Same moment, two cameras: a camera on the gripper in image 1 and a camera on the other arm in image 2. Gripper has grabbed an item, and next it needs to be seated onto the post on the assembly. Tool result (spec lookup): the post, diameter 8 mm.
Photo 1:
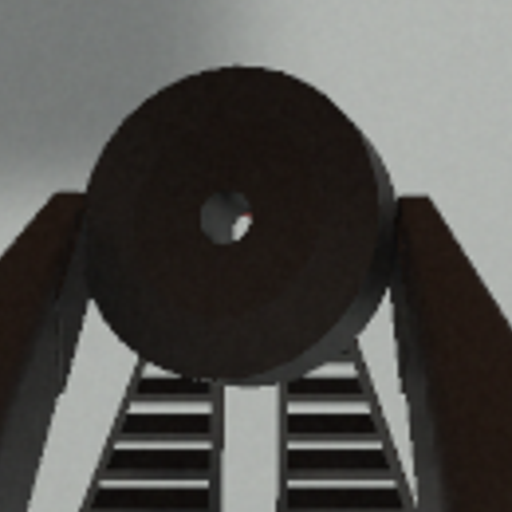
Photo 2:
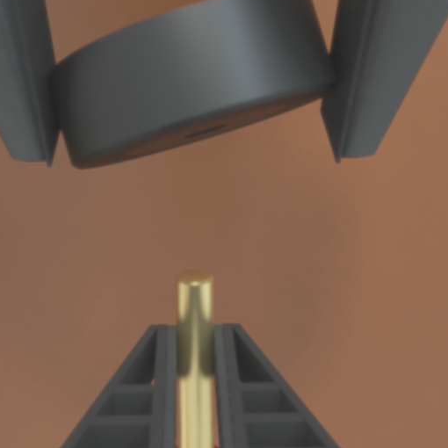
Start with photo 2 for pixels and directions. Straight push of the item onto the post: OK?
No. Tilt the item's rear end 16 degrees right and 12 degrees toward the camera, pivoting on its leading end. Shift the item 2 mm left and 8 mm away from the camera. Then slide it straight on.
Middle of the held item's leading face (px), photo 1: (256, 234)
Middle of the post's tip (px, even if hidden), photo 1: (250, 187)
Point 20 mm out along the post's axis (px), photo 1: (246, 187)
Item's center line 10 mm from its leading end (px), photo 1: (237, 223)
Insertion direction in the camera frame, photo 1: [-0.04, 0.14, 0.99]
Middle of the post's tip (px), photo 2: (194, 275)
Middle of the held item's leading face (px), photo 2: (205, 131)
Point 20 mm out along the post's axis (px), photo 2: (193, 181)
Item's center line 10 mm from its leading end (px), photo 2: (189, 79)
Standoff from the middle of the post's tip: 31 mm
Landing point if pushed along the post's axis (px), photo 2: (206, 290)
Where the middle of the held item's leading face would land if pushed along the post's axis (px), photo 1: (261, 228)
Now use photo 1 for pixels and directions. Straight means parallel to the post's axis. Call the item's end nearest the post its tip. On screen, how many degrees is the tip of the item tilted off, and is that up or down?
12°, down
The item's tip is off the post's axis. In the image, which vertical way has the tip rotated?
Down
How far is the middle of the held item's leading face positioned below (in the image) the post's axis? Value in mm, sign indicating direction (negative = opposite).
8
